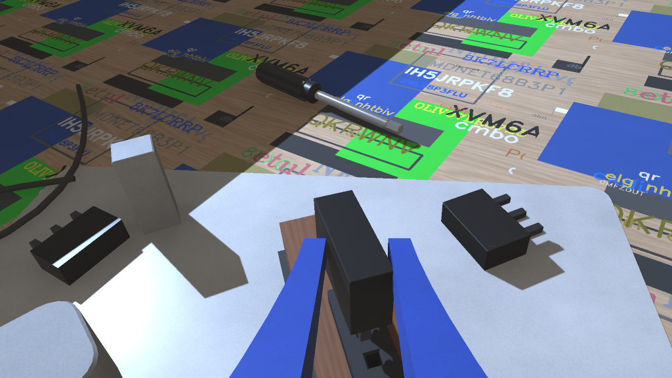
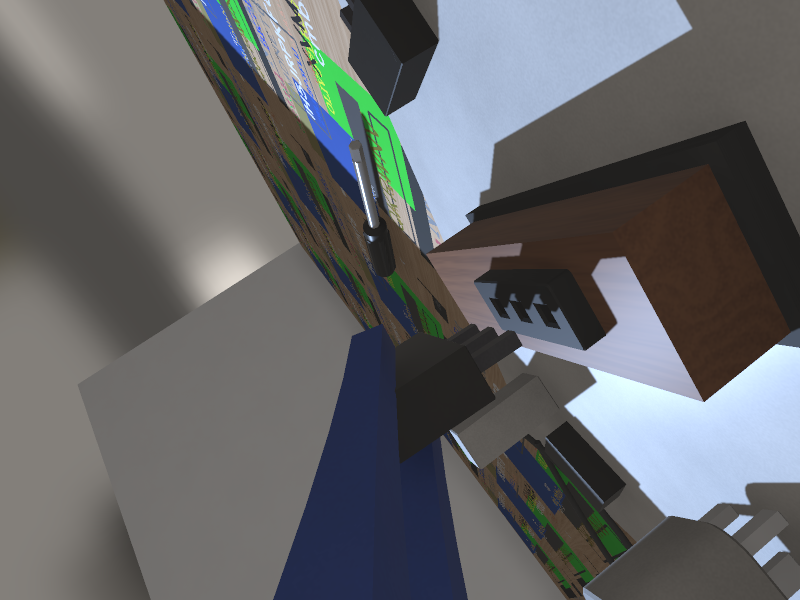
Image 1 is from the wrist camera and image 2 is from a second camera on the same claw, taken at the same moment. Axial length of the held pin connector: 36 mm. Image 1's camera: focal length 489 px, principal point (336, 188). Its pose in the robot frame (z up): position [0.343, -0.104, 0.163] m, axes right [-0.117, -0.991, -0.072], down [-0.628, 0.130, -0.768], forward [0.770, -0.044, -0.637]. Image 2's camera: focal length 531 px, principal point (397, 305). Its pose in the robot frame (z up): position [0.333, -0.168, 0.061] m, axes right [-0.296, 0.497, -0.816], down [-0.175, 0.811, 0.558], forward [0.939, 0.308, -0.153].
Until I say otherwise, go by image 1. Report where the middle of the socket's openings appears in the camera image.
(363, 328)
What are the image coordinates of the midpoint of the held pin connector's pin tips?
(352, 306)
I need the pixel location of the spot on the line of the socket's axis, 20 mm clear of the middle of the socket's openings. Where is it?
(361, 291)
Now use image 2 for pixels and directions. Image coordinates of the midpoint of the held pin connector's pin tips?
(494, 333)
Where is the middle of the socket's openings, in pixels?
(520, 311)
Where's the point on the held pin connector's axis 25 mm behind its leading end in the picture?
(407, 390)
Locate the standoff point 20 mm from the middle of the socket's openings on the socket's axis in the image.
(452, 360)
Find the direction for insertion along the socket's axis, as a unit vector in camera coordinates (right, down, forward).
[0.82, -0.56, 0.15]
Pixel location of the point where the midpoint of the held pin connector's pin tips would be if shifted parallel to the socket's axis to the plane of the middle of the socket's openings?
(516, 317)
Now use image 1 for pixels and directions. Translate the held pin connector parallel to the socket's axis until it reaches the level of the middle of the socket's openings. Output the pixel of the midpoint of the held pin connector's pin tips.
(353, 318)
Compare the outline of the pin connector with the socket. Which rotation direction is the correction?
Clockwise
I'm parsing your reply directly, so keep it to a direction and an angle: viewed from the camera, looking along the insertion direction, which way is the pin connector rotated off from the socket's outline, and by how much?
counterclockwise 2°
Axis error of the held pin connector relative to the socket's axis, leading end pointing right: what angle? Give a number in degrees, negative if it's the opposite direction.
-2
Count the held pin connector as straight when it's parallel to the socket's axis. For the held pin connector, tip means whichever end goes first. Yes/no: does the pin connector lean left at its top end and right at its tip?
no
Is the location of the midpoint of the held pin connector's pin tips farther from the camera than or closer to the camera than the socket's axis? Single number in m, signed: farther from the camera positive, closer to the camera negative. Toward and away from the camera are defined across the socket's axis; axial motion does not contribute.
0.0042
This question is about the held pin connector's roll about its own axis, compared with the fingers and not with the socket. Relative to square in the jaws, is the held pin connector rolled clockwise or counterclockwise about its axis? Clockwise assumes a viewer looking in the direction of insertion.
Counterclockwise
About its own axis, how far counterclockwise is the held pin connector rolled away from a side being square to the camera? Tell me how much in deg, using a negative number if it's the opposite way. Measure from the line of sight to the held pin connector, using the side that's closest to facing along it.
18
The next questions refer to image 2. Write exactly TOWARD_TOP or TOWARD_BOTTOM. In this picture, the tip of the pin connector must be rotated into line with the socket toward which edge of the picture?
TOWARD_TOP
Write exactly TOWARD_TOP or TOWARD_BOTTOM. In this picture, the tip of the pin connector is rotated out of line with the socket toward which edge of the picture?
TOWARD_BOTTOM
